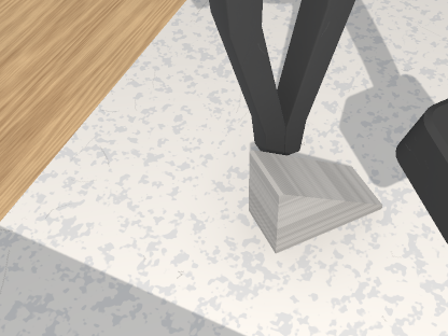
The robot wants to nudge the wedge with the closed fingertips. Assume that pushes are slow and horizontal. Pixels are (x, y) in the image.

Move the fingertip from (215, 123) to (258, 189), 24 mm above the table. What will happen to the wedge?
It slides, and turns counterclockwise by about 20° (seen from above).
